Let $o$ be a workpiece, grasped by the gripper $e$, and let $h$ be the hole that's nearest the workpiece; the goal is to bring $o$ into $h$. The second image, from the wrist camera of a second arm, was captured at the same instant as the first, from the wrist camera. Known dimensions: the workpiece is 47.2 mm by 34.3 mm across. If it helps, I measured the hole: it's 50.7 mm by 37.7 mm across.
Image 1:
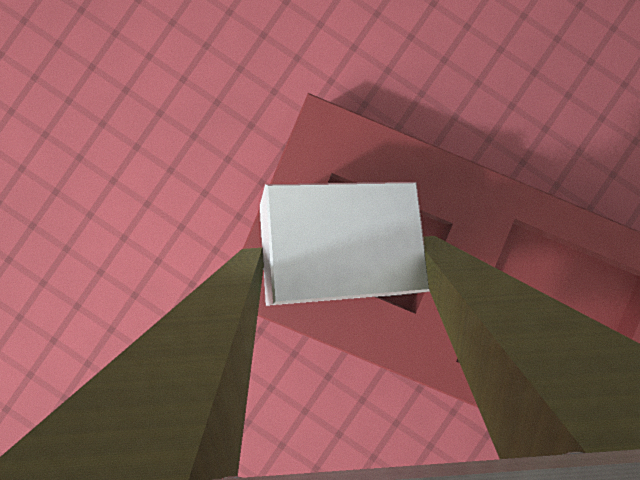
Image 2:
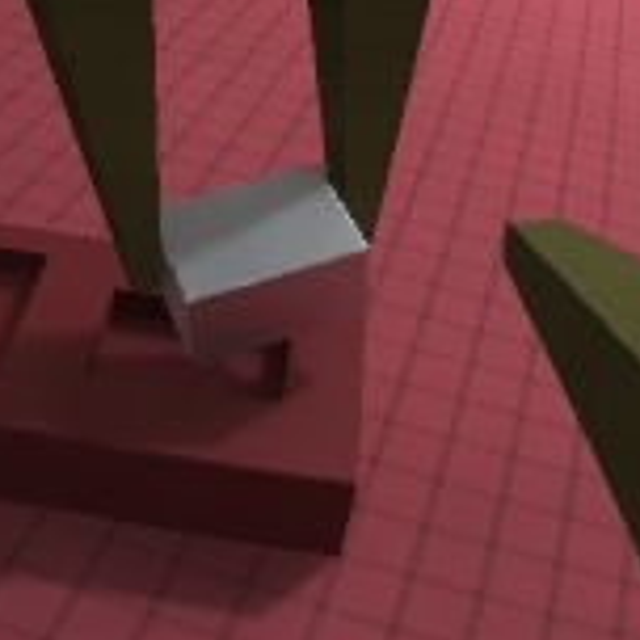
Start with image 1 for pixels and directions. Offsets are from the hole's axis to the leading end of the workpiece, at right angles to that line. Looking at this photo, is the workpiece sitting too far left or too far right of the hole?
It's sitting too far left.
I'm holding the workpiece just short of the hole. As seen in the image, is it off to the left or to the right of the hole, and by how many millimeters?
To the left, 17 mm
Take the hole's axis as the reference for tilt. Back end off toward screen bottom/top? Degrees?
Toward screen top, 9°
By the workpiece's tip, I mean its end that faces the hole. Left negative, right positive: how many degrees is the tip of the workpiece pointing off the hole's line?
-12°
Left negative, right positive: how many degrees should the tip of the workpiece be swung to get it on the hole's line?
12°
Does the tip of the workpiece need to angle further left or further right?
Further right
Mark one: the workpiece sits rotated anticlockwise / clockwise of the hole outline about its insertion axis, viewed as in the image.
anticlockwise
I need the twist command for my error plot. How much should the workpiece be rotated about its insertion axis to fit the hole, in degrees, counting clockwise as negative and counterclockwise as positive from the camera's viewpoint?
-26°
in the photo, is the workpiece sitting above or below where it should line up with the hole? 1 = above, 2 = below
2
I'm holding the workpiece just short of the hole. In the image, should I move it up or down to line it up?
up
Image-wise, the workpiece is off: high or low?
Low
